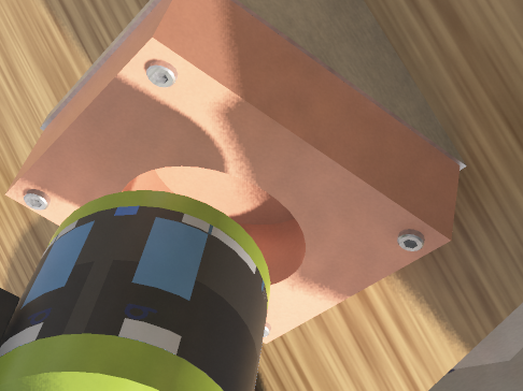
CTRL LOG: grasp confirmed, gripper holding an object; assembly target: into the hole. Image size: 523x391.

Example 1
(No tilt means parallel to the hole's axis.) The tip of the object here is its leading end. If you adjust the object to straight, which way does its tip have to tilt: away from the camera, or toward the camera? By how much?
Toward the camera, 16 degrees

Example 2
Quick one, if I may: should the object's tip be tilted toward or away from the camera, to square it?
Toward

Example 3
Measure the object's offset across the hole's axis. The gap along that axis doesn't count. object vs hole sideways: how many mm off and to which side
6.0 mm, left

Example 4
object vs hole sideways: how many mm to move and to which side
6.0 mm, right

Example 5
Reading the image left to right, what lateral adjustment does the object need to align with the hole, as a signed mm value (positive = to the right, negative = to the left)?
+6.0 mm

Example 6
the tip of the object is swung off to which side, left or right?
left

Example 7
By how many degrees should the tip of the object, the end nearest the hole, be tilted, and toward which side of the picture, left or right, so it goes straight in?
3° to the right

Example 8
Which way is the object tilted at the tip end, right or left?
Left

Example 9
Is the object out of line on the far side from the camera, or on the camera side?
On the camera side, 15.6 mm.
